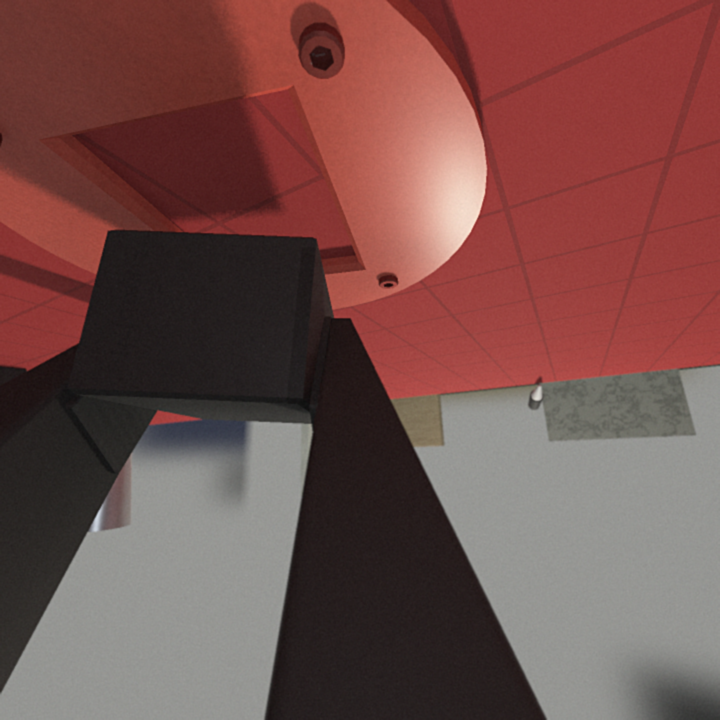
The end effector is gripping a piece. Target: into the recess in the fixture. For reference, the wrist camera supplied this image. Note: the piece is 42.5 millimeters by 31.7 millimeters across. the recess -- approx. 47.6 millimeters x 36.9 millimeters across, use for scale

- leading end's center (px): (253, 289)
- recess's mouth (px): (247, 222)
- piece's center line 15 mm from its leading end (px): (243, 359)
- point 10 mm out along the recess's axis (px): (243, 266)
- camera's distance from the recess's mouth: 8.3 cm
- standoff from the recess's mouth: 13 mm
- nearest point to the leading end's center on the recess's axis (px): (243, 278)
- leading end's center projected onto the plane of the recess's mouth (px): (256, 236)
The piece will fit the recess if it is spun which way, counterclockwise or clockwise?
counterclockwise
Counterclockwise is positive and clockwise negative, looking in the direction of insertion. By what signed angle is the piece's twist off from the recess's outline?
-11°
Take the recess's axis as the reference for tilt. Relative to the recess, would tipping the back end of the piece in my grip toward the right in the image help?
Yes
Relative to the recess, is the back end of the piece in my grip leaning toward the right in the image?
No
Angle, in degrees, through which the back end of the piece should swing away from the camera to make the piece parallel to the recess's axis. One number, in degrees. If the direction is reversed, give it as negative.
-2
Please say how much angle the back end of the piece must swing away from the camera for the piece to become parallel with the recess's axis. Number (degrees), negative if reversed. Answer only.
-2
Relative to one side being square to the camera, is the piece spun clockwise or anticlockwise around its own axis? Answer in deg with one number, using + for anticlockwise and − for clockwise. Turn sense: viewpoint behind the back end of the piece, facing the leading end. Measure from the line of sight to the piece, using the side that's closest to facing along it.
19
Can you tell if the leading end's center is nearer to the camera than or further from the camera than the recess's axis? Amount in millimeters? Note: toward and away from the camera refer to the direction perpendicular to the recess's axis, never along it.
further, 5 mm
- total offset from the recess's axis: 5 mm
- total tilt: 4°
